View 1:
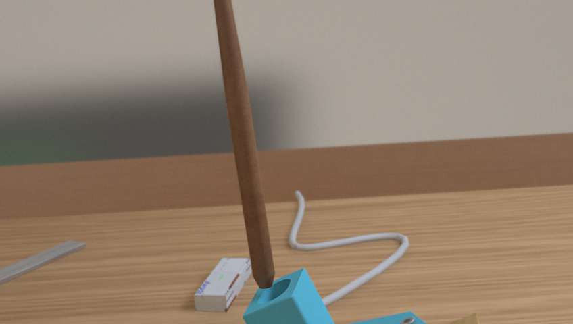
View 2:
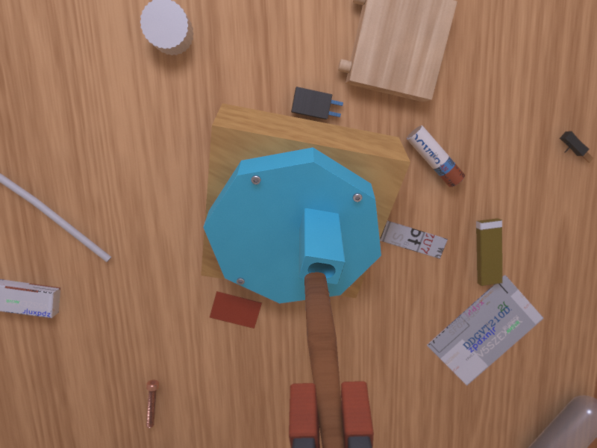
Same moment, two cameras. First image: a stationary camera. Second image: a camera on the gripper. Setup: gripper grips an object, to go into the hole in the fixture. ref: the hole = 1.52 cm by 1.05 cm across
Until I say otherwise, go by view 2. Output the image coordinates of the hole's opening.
(321, 270)

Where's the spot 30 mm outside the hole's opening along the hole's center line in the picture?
(324, 312)

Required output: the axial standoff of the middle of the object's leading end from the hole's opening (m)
0.002

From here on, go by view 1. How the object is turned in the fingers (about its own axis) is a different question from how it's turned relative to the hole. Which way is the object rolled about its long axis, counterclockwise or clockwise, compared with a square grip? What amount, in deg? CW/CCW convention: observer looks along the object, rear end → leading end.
0°

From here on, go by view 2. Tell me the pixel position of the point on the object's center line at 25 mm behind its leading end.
(317, 296)

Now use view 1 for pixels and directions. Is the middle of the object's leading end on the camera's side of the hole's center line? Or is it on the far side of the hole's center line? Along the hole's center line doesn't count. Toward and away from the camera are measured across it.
far side

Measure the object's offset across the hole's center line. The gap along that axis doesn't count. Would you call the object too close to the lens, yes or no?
No

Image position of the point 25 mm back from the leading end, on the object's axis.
(254, 208)

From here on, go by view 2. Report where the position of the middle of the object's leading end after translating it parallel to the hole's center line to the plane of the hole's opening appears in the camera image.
(314, 273)

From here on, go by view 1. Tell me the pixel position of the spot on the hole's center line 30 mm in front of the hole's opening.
(228, 206)

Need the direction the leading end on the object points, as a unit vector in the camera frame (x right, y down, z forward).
[0.14, 0.98, 0.15]

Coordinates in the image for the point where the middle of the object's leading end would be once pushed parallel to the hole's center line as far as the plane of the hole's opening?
(268, 290)

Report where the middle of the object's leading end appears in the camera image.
(265, 284)

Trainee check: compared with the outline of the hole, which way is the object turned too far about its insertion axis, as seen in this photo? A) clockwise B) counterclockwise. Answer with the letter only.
B

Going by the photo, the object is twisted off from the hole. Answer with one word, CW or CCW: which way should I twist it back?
CW

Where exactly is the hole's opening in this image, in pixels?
(274, 291)

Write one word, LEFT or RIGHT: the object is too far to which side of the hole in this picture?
LEFT

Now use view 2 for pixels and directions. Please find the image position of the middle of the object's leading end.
(314, 275)

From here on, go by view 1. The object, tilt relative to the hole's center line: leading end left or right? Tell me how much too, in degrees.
19° left

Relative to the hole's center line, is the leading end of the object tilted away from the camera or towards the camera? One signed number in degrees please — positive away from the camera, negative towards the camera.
5

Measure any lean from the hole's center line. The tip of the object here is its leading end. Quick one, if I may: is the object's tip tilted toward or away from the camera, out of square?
Away
